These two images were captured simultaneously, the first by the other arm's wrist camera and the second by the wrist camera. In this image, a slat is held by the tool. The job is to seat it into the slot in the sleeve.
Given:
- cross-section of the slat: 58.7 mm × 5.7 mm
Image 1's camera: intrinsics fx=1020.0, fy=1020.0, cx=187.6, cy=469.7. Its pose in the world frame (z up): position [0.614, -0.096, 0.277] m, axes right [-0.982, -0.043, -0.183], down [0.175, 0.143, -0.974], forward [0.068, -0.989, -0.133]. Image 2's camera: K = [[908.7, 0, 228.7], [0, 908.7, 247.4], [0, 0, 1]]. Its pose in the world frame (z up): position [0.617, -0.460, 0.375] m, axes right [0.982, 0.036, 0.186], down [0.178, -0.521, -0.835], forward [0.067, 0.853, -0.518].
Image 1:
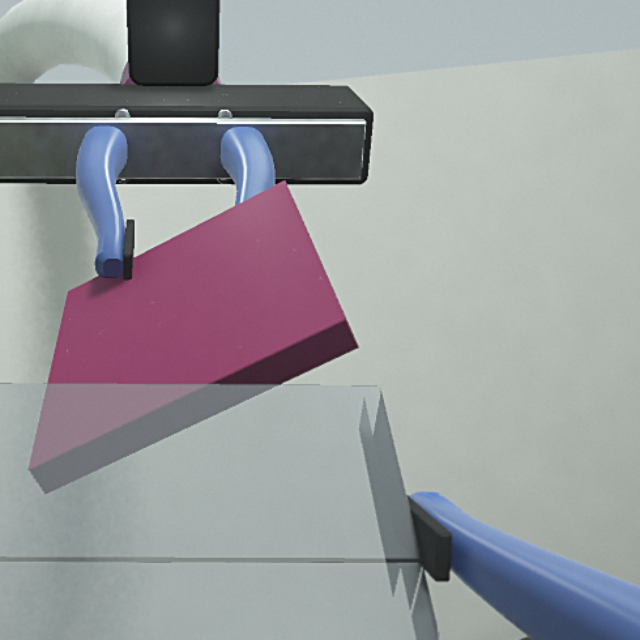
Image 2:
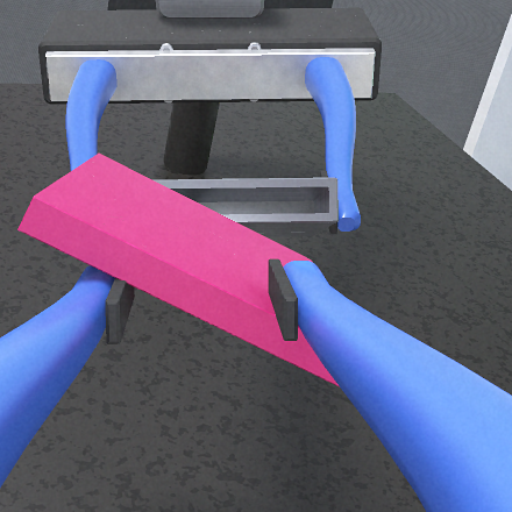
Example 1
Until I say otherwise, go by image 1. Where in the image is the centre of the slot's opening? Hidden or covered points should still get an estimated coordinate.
(173, 411)
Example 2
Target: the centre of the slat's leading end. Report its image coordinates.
(189, 410)
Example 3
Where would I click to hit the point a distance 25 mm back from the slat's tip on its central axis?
(185, 351)
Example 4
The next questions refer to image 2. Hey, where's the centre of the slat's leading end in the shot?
(201, 217)
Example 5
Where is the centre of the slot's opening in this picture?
(211, 201)
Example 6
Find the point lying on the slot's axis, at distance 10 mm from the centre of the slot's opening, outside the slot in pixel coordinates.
(211, 197)
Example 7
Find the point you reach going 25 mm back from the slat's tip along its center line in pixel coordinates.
(201, 233)
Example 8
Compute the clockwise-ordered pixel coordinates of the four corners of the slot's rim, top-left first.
(93, 189), (328, 186), (329, 213), (93, 216)
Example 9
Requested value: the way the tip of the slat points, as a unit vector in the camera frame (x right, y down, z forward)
[-0.03, -0.17, 0.98]
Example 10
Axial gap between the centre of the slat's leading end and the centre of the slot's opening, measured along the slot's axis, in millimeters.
5.7 mm
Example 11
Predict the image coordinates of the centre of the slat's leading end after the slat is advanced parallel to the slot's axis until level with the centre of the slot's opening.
(201, 219)
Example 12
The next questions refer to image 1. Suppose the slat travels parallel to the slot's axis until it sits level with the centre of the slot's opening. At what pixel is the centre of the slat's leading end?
(189, 433)
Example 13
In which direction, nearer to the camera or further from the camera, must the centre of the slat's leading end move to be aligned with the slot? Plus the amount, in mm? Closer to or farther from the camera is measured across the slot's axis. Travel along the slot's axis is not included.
nearer, 4.5 mm
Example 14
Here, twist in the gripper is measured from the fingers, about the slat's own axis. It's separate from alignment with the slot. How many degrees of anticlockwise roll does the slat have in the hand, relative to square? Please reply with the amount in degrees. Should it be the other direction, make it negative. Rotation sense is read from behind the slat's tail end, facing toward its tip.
-27.7
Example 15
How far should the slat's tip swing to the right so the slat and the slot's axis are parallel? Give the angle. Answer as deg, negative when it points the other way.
-1.1
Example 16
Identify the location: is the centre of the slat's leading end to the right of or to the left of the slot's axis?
right
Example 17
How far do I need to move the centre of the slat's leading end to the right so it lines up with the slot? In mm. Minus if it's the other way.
-2.6
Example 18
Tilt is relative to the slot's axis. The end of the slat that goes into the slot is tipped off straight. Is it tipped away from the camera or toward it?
toward
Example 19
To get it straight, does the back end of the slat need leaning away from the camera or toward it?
Toward the camera
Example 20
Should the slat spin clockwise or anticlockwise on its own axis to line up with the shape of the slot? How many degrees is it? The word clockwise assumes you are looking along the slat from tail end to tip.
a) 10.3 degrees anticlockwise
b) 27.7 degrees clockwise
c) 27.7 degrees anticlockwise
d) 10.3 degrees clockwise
c
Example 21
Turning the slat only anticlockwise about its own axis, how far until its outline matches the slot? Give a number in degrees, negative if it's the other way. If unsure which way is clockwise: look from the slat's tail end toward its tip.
27.7
